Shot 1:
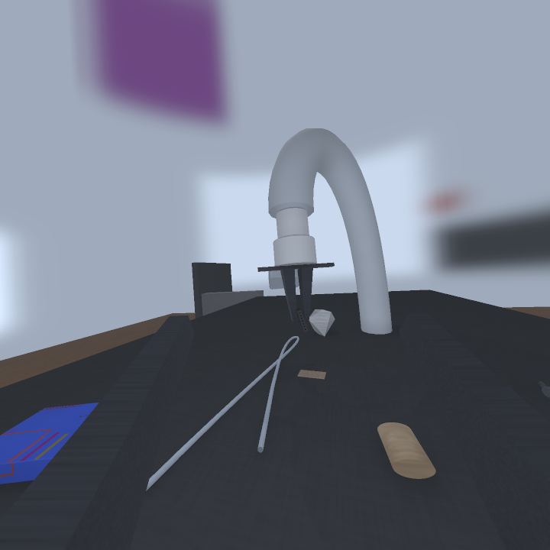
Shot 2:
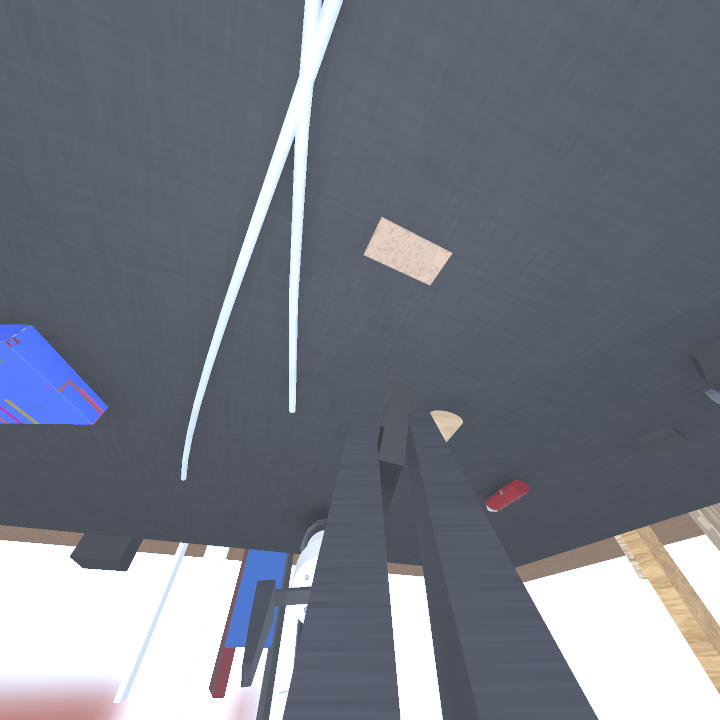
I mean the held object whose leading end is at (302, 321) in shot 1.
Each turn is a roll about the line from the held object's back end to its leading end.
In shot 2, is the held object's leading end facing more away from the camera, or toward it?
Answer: away

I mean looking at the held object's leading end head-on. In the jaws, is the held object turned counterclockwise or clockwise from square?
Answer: counterclockwise

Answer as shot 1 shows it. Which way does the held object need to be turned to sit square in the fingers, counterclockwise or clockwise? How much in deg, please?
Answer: clockwise, 14 degrees

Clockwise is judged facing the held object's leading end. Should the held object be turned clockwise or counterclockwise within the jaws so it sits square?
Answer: clockwise

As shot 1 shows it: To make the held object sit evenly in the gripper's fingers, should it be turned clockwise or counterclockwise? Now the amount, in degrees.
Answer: clockwise, 14 degrees
